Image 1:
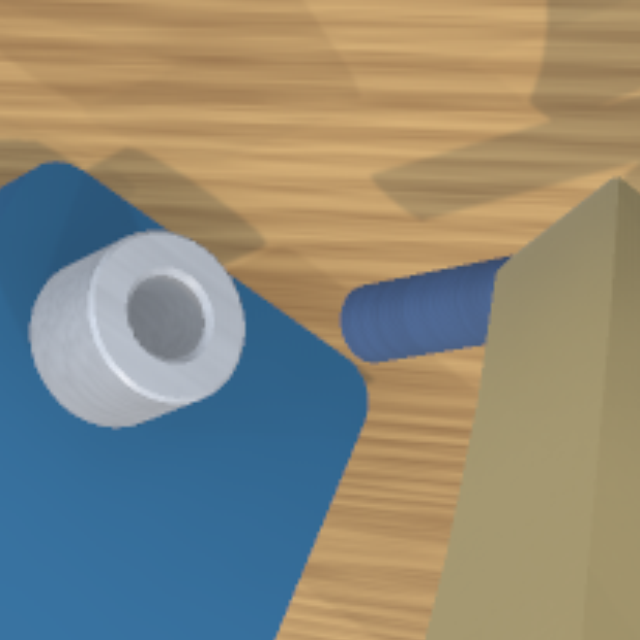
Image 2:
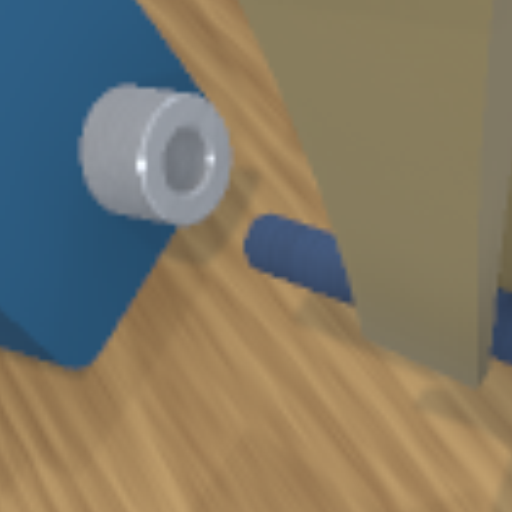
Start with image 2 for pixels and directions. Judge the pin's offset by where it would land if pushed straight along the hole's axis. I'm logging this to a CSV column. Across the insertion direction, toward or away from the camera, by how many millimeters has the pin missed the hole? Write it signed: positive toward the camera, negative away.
5.0
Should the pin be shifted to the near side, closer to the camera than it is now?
No
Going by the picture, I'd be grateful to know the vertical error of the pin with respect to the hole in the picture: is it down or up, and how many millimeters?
Down, 7.5 mm
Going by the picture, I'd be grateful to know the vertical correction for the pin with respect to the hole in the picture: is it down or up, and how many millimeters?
Up, 7.5 mm
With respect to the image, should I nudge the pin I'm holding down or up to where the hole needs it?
up
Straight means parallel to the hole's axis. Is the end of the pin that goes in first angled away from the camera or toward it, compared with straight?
away
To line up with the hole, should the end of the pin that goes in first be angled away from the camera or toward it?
toward
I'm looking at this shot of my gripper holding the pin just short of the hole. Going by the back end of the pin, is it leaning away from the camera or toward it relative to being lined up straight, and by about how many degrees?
Toward the camera, 6°
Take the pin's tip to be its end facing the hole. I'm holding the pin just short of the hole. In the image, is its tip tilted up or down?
Up
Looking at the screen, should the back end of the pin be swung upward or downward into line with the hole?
upward
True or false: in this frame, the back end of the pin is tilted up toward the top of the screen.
False
